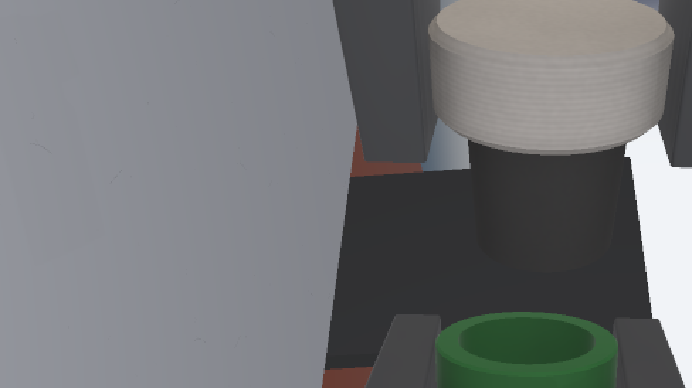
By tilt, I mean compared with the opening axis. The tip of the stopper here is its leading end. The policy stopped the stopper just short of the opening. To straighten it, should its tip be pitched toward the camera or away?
Its tip should be pitched toward the camera.
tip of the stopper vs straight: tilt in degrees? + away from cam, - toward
+18°
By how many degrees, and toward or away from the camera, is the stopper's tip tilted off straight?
18 degrees, away from the camera.
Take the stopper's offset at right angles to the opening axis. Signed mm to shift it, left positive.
2.1 mm
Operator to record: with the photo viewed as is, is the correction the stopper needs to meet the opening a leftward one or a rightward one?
Leftward
